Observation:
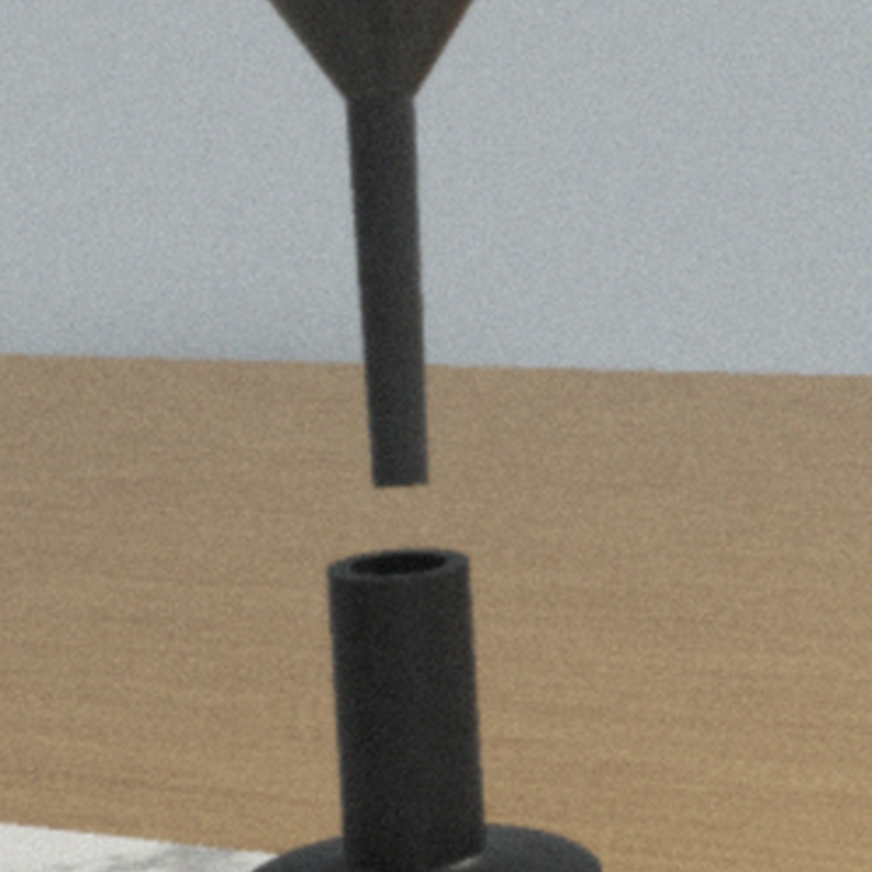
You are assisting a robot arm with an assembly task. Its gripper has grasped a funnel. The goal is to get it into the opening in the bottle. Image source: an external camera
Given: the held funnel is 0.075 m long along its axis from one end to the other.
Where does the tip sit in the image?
(401,486)
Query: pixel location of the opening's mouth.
(398,564)
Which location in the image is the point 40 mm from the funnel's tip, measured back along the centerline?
(380,110)
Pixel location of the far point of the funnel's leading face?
(401,486)
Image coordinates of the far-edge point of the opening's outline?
(397,553)
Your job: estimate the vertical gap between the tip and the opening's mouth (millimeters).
7 mm
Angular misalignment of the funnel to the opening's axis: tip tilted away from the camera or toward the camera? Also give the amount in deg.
toward, 11°
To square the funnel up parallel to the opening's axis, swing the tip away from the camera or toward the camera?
away
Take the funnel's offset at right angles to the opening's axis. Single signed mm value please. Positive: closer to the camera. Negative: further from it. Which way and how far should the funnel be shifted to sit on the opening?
8
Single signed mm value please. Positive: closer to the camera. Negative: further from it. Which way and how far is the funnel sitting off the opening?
-8
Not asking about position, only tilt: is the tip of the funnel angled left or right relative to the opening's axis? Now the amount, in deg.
0°
